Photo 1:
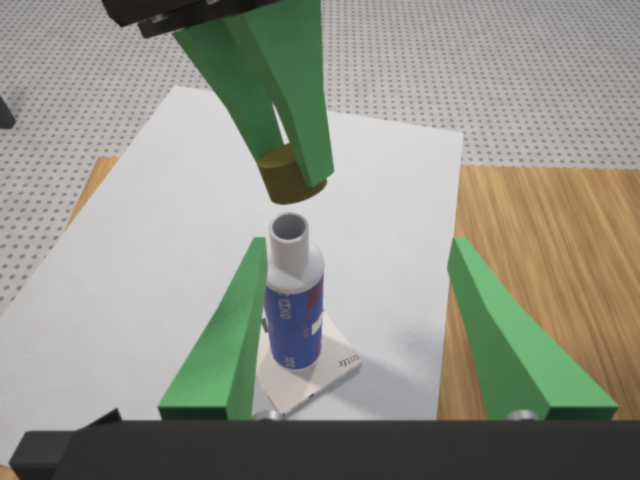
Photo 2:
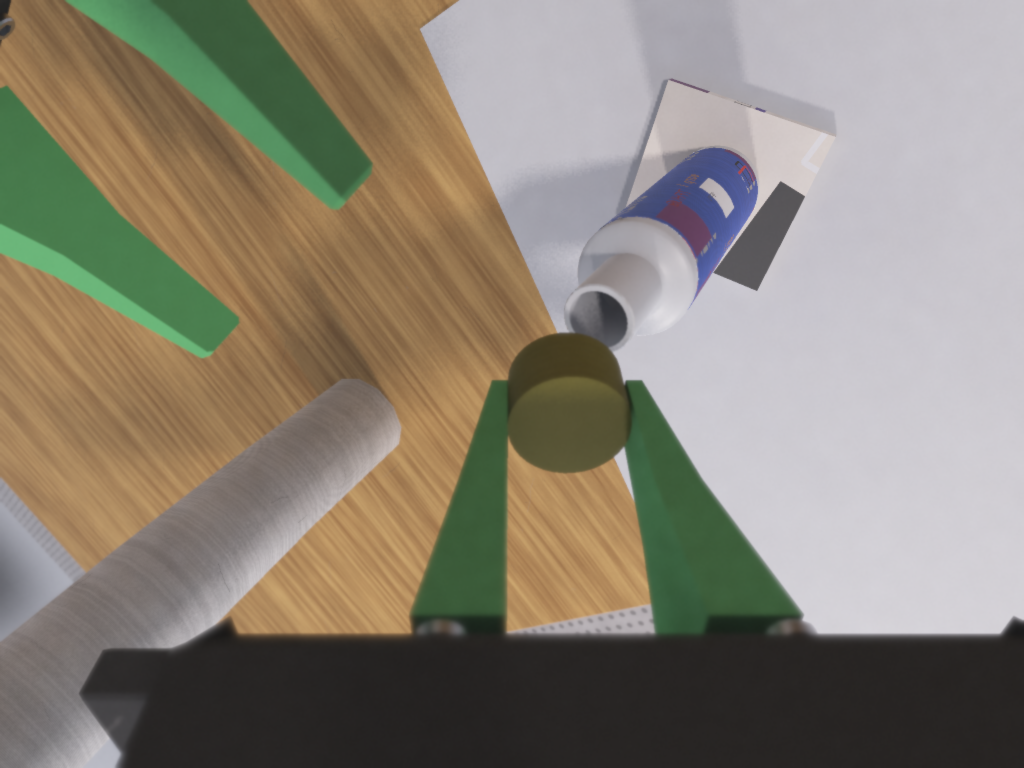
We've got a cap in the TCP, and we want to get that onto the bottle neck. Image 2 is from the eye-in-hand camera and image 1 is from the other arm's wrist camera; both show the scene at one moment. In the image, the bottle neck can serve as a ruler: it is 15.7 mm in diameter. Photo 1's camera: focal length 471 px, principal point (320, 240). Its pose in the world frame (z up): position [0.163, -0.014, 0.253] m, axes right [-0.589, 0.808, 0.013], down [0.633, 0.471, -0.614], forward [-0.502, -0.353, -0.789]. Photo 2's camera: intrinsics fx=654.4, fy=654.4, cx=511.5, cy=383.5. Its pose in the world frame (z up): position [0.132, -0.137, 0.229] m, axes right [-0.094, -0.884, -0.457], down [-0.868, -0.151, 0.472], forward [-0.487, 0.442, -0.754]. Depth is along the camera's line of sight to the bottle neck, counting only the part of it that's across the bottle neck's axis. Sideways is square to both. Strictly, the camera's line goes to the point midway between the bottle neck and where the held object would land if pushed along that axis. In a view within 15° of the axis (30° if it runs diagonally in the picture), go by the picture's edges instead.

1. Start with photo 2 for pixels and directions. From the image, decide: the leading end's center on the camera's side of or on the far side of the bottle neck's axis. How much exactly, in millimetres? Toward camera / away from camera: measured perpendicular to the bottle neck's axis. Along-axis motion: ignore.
5 mm to the far side
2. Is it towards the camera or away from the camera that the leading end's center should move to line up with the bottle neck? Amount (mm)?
5 mm towards
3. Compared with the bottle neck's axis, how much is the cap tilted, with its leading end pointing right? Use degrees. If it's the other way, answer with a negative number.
-25
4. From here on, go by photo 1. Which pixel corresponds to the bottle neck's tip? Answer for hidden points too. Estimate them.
(288, 226)
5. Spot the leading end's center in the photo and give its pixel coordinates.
(298, 189)
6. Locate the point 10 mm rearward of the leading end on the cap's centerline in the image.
(290, 165)
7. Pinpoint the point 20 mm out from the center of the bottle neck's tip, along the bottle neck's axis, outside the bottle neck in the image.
(286, 190)
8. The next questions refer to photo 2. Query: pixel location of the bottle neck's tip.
(597, 320)
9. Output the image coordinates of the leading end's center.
(564, 379)
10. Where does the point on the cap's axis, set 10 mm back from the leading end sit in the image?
(567, 411)
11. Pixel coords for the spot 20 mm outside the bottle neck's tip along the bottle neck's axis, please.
(559, 363)
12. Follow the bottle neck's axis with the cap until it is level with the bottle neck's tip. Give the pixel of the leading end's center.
(594, 344)
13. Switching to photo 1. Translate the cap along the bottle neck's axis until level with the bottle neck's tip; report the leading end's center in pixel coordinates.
(299, 218)
